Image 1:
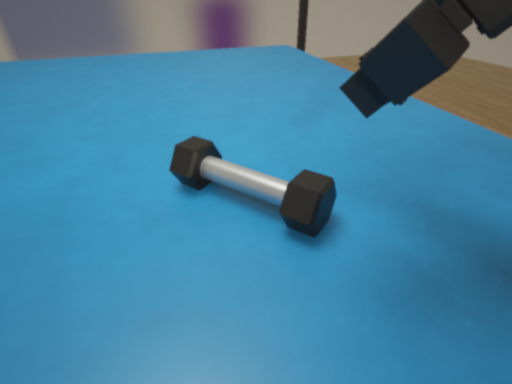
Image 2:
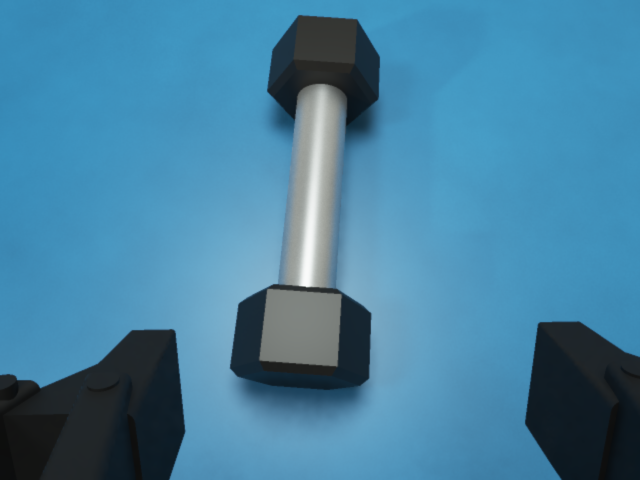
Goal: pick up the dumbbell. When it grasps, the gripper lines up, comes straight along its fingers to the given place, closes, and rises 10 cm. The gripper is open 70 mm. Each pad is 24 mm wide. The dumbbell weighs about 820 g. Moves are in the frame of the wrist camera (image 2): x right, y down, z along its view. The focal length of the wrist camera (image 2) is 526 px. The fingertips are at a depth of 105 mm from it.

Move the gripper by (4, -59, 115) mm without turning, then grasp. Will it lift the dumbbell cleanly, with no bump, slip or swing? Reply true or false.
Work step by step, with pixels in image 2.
Open fingertips: (264, 167) and (431, 165)
Their height above the table: 40 mm
Way in: clear.
The fingers overlap it by 3 mm from their tips.
They meet a corner or a slope.
That's too steep for friction to hold.
Answer: false
